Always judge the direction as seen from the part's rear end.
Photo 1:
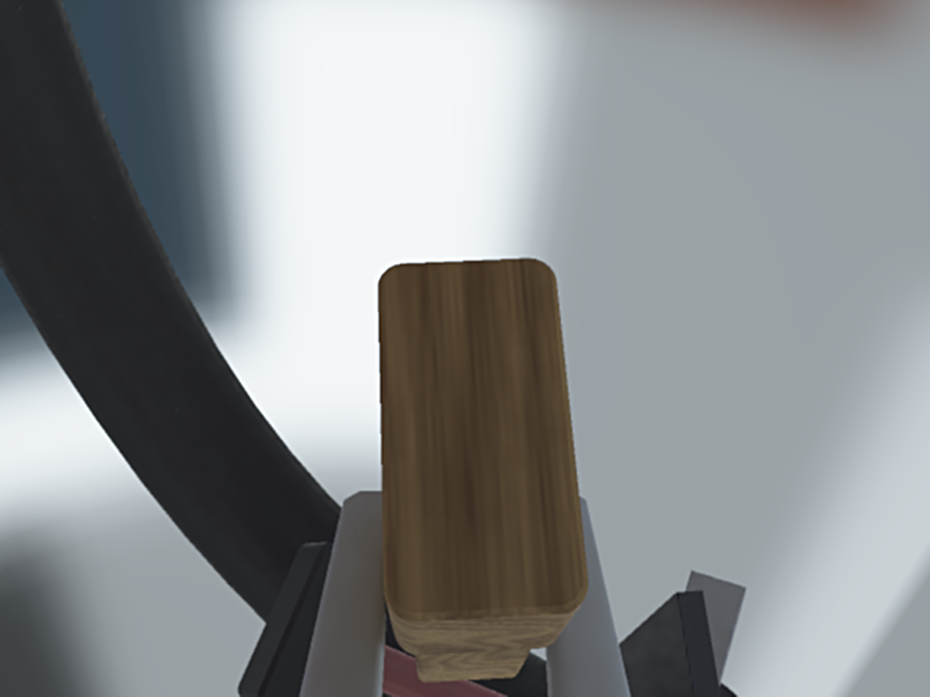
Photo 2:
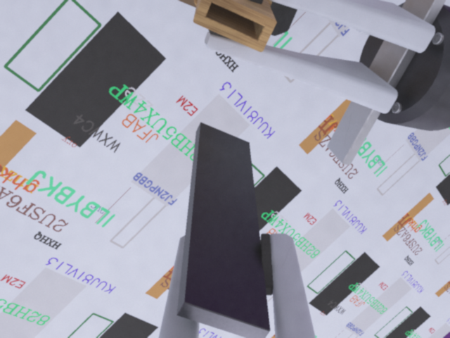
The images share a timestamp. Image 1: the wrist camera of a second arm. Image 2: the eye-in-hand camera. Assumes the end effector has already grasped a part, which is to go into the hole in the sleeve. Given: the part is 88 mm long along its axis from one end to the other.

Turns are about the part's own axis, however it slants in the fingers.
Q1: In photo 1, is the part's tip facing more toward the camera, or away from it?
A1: toward
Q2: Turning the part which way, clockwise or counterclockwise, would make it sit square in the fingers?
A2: counterclockwise
